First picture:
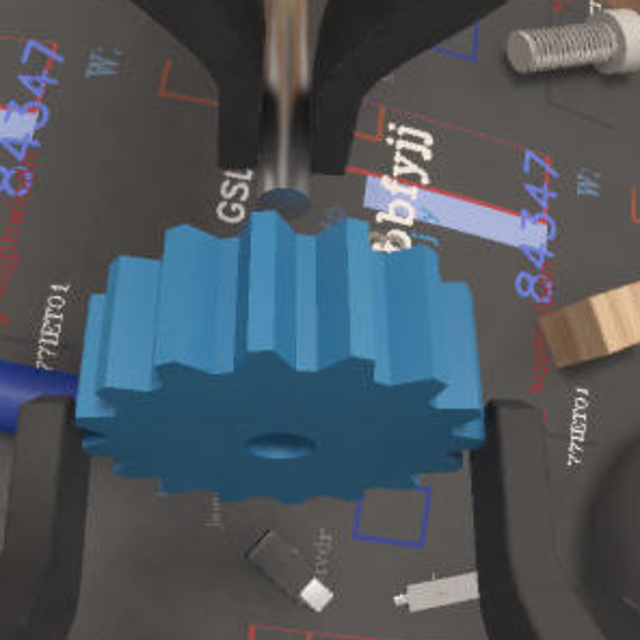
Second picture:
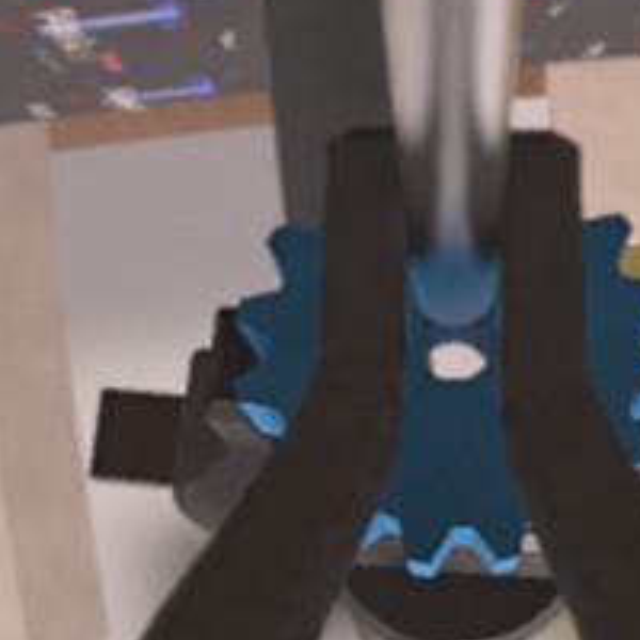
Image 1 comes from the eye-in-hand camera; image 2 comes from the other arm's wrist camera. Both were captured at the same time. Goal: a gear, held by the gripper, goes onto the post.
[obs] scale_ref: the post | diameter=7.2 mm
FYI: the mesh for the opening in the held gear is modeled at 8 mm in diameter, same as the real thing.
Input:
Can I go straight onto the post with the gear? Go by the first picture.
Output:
Yes. It's lined up and straight, so slide it straight on.
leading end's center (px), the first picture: (281,328)
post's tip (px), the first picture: (283,204)
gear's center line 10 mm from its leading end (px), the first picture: (280,404)
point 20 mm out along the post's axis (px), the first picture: (281,335)
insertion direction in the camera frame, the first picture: [0.01, -0.95, 0.30]
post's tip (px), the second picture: (453,286)
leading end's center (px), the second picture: (454,341)
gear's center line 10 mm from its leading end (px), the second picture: (454,365)
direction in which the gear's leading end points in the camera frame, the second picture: [0.02, -0.31, -0.95]
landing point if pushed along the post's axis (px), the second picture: (454,283)
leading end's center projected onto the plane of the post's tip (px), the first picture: (283,206)
